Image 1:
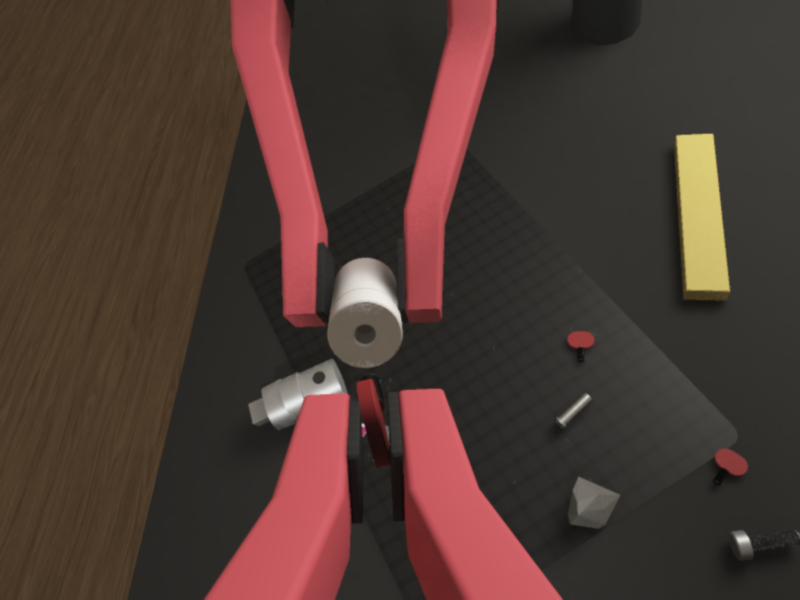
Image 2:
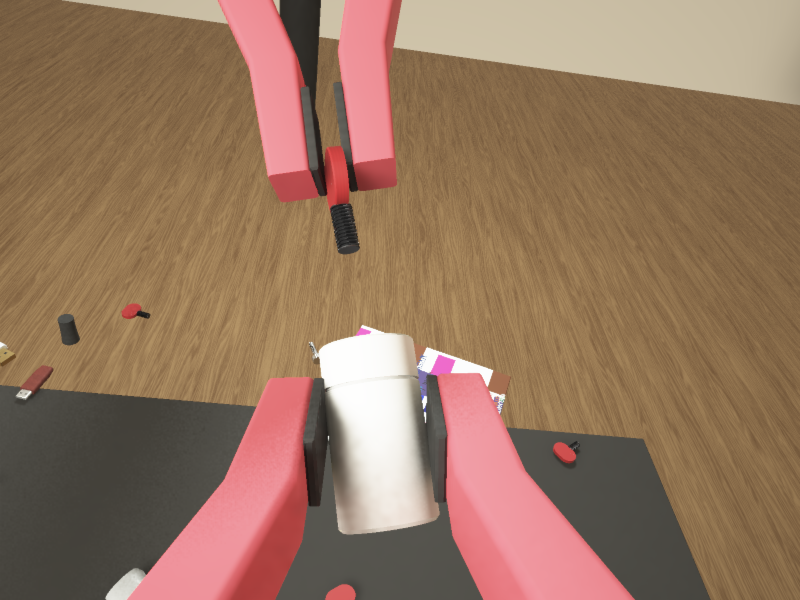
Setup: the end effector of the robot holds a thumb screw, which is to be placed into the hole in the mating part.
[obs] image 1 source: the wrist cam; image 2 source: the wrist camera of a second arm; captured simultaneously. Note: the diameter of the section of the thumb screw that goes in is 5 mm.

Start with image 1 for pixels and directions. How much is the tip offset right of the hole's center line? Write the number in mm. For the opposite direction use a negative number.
1

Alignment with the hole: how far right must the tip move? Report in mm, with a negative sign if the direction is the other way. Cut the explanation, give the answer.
-1

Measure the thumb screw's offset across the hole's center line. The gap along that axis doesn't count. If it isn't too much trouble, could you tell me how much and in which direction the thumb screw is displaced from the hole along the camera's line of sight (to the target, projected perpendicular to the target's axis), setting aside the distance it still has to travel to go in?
2 mm away from the camera

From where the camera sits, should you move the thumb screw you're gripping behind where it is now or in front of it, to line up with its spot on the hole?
In front
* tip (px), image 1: (369, 382)
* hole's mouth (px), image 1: (365, 335)
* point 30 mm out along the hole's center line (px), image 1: (364, 397)
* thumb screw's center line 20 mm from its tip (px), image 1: (376, 434)
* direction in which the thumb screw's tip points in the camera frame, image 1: [-0.10, -0.37, 0.92]
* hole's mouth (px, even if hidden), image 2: (366, 344)
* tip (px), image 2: (349, 250)
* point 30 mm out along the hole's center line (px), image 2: (348, 208)
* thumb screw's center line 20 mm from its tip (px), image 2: (333, 167)
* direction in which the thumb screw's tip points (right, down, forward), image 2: [0.20, 0.94, -0.27]
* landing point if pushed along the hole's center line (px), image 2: (361, 346)
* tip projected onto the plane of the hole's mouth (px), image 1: (369, 340)
